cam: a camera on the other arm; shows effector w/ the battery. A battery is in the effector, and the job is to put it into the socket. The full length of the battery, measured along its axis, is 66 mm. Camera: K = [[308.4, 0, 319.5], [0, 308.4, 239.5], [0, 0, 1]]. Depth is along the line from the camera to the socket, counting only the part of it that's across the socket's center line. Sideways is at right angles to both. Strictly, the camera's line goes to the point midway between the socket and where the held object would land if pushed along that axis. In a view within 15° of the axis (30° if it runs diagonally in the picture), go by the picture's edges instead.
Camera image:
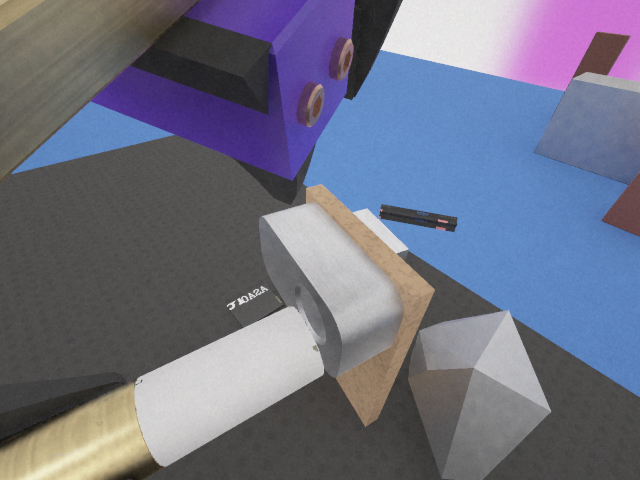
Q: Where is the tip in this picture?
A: [306, 339]

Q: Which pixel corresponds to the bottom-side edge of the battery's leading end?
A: [322, 374]

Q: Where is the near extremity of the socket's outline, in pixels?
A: [317, 309]

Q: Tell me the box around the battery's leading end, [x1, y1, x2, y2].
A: [290, 305, 325, 374]

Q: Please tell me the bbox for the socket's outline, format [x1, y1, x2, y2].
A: [296, 287, 323, 340]

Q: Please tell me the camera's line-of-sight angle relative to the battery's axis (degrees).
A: 79°

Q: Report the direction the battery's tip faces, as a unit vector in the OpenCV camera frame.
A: [0.87, -0.35, 0.35]

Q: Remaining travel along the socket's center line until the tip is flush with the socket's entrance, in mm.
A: 12.2 mm

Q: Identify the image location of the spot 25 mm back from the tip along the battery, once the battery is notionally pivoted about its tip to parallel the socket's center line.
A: [204, 388]

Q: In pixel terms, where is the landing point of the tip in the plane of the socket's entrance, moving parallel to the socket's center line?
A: [347, 319]

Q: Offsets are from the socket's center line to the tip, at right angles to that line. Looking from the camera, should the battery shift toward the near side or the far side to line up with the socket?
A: Far side

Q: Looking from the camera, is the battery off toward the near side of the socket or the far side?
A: Near side

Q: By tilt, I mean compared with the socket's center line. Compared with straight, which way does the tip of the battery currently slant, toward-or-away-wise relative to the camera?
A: Toward the camera

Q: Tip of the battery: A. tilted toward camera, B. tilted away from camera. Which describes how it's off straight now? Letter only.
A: A

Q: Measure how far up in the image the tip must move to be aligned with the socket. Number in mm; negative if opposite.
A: 6.1

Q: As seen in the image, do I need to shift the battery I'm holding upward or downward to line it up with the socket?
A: upward

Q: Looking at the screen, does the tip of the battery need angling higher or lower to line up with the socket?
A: Lower

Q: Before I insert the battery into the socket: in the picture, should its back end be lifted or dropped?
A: Lifted
